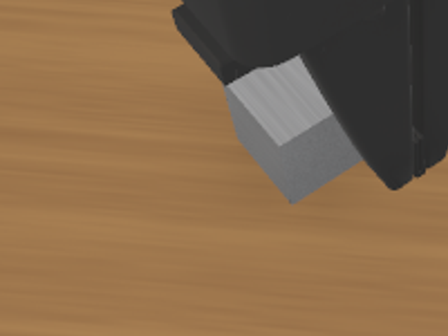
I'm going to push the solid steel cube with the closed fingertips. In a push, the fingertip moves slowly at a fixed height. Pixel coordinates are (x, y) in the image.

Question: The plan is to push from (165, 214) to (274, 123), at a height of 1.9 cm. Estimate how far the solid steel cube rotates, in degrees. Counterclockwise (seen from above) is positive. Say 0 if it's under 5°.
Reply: 0
